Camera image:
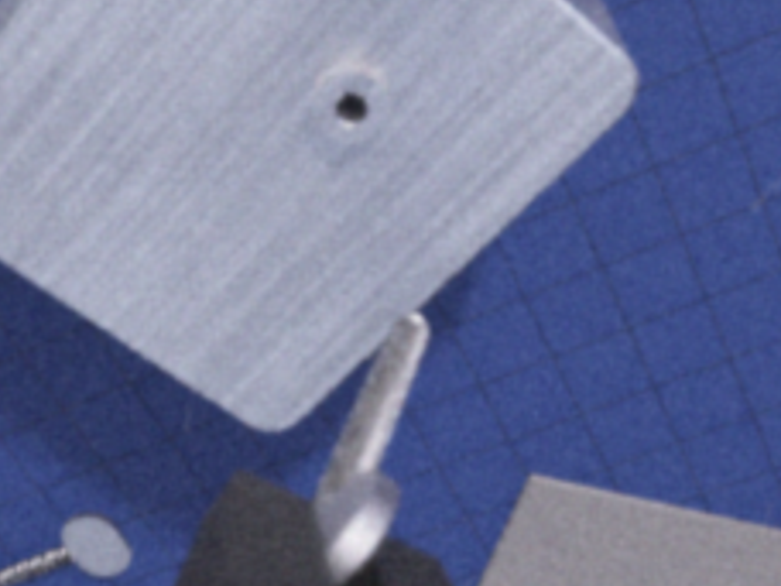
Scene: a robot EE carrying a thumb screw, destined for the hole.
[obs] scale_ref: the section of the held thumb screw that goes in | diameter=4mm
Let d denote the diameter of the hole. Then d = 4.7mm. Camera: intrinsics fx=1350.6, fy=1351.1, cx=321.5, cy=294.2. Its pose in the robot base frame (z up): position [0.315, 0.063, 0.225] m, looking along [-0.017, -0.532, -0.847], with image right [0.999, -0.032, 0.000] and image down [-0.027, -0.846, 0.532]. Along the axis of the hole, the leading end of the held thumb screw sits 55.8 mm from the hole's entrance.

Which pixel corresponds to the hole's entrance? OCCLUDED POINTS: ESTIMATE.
(352, 108)
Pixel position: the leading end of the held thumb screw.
(410, 330)
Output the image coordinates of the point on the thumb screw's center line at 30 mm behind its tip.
(344, 485)
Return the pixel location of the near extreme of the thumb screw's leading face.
(410, 312)
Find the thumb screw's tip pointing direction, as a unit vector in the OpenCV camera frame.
[0.24, -0.40, 0.89]
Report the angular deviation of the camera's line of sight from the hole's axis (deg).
24°
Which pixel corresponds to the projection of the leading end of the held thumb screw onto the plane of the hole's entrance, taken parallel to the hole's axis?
(387, 102)
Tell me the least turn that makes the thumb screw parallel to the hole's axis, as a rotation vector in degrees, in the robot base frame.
[8, 14, 0]
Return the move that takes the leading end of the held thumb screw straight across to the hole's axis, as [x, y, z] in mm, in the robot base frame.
[-4.9, -0.7, 0.0]
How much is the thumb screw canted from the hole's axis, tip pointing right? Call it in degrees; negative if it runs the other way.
13
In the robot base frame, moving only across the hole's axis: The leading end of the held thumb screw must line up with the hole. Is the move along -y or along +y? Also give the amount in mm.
-y, 1 mm
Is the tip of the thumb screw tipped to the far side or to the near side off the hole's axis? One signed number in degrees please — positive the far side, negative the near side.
9
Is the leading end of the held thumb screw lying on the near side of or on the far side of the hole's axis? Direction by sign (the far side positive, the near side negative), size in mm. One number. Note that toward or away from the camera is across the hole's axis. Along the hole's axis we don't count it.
0
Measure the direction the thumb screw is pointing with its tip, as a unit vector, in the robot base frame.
[0.23, -0.14, -0.96]
